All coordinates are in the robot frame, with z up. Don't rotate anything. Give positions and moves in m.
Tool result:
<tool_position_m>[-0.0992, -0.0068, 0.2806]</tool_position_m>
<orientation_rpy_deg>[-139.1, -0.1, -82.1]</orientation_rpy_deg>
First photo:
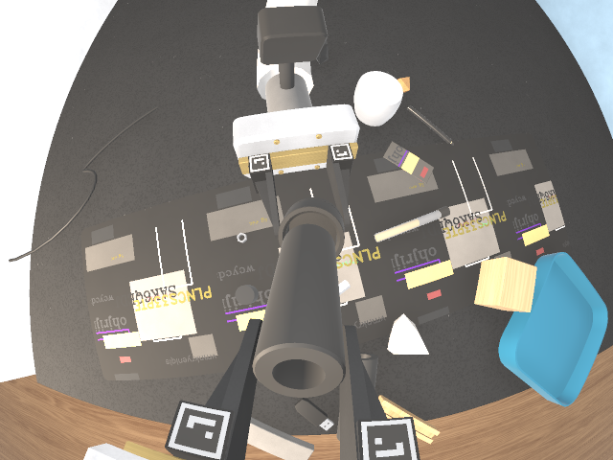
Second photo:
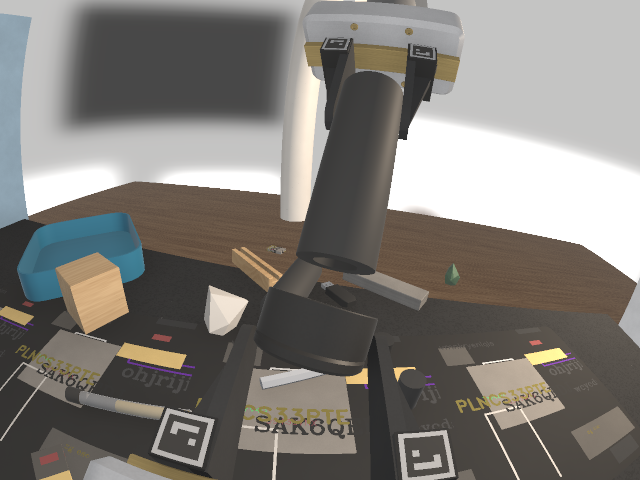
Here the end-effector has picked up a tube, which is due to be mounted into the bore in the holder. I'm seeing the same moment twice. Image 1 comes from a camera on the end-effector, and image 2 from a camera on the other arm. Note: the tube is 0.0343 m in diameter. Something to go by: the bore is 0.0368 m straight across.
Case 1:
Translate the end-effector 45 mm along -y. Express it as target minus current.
[0.0000, -0.0450, 0.0000]
